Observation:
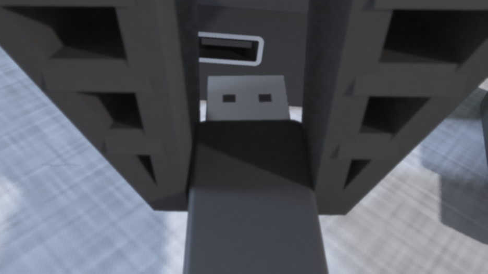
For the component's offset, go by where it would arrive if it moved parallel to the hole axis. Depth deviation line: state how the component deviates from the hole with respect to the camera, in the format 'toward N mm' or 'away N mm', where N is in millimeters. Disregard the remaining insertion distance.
toward 2.7 mm
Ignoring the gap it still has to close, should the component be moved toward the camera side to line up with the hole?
No
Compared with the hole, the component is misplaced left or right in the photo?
Right
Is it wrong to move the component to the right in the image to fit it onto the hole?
Yes
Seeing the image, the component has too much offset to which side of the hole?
The right
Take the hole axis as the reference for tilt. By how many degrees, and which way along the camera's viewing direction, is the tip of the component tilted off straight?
2° toward the camera
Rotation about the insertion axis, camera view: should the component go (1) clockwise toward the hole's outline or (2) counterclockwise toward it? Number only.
1
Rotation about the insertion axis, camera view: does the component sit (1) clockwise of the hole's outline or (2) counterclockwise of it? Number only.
2
